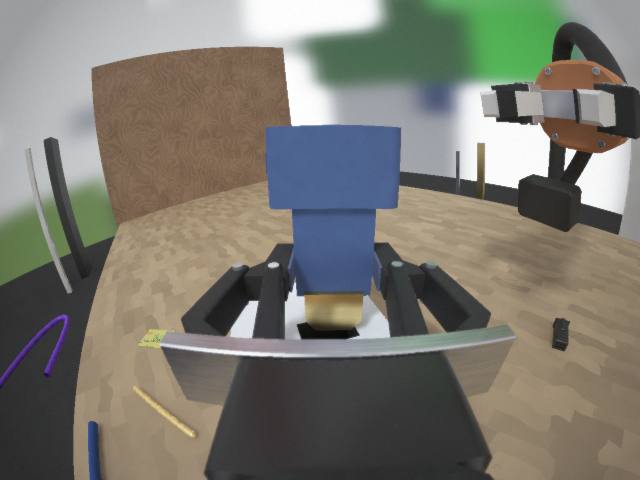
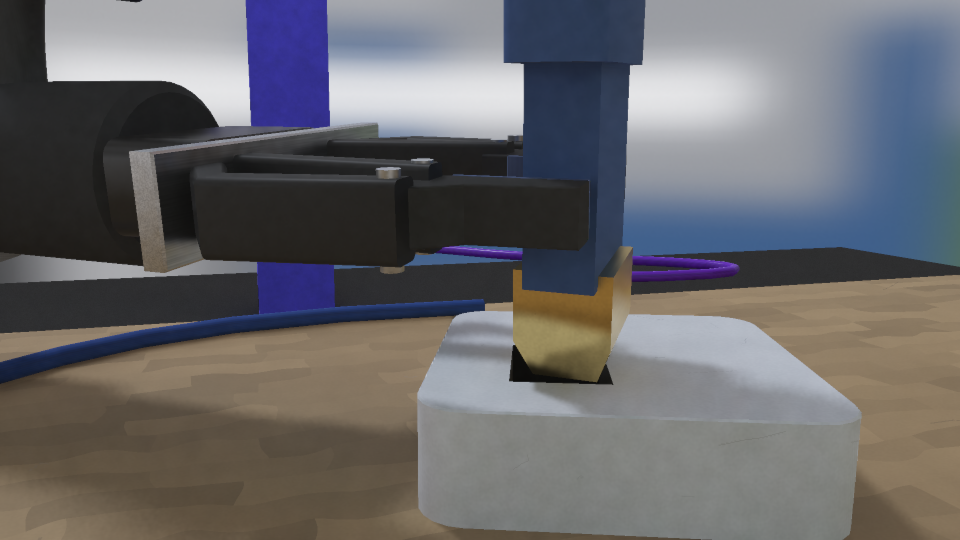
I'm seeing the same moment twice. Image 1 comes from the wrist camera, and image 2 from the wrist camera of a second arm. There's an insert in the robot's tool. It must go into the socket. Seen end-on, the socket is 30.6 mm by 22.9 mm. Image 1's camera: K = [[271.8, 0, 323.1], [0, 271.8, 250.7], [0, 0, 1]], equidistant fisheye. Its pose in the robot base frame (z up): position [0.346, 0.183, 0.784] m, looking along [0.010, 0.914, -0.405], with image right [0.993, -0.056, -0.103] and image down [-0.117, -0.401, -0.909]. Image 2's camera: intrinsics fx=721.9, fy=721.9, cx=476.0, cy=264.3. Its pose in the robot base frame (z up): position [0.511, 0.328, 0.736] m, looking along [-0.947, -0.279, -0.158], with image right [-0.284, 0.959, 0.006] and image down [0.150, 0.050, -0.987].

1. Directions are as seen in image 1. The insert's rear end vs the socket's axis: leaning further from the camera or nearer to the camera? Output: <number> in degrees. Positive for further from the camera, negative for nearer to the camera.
1
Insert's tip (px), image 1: [332, 322]
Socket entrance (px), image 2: [558, 362]
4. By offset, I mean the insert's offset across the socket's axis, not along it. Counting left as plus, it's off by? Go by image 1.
-4 mm
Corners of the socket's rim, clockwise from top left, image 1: [296, 324], [346, 312], [360, 335], [304, 350]
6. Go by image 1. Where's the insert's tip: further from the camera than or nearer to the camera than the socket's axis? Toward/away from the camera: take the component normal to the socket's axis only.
Further
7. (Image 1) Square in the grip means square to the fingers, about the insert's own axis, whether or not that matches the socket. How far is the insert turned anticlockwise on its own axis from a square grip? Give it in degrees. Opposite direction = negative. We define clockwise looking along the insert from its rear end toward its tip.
0
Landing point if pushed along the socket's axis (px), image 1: [333, 324]
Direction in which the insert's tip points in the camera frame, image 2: [0.01, 0.97, 0.25]
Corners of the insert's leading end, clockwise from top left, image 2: [553, 344], [611, 350], [596, 382], [532, 373]
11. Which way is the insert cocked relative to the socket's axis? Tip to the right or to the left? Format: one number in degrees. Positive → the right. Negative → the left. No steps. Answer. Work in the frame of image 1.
-5
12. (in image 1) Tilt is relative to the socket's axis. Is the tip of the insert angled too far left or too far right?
Too far left
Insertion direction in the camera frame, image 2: [-0.01, 0.99, 0.16]
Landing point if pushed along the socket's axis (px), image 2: [573, 369]
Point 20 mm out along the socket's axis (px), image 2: [560, 281]
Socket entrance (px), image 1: [326, 330]
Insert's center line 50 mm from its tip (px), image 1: [333, 238]
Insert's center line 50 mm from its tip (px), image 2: [579, 146]
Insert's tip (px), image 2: [573, 361]
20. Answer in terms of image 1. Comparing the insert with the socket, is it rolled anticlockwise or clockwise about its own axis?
Clockwise
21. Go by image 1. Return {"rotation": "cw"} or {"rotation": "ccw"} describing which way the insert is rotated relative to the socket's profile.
{"rotation": "cw"}
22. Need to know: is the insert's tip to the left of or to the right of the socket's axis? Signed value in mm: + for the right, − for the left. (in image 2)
4
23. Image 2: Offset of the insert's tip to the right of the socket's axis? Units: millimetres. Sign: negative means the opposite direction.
4
